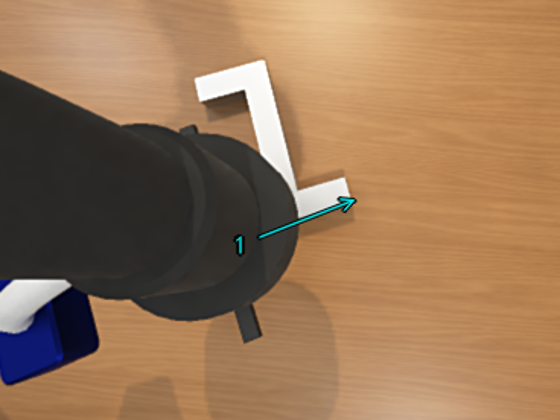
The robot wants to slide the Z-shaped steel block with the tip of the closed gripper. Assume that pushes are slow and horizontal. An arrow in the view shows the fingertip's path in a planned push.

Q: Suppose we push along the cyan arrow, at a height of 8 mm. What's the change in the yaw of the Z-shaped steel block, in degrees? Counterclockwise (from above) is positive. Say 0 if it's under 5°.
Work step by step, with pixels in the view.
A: The push goes from (259, 237) to (353, 200).
In the view, it goes mostly right.
The center of mass is at (273, 141).
The push's line passes below the center of mass.
Pushing right, below the center of mass, turns it counterclockwise.
Answer: 34
